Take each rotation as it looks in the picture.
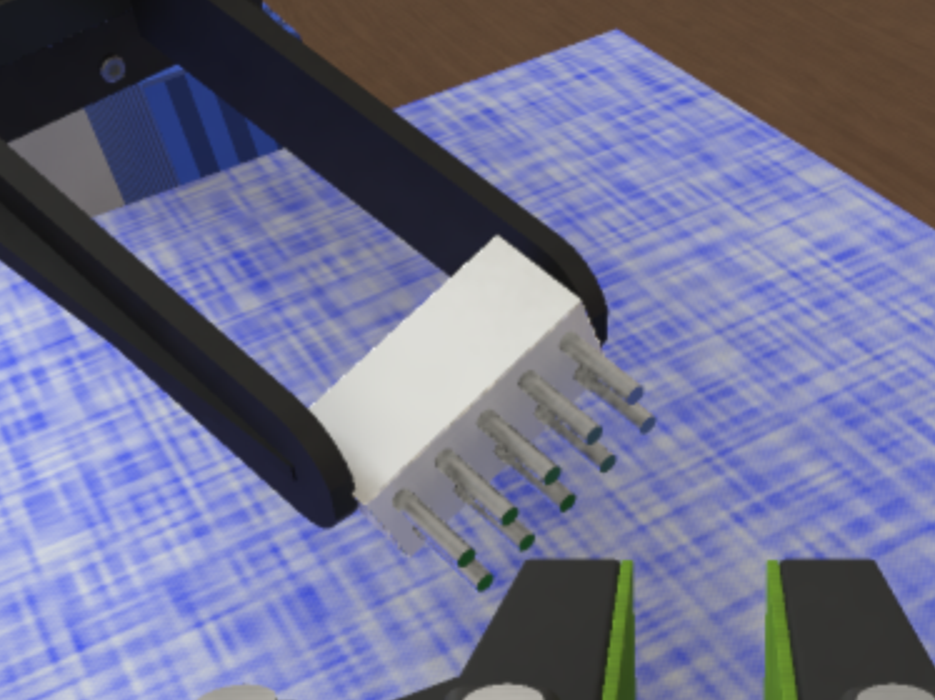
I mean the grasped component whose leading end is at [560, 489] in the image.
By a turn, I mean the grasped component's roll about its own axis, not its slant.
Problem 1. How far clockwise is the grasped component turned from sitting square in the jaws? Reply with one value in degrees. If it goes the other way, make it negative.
-18
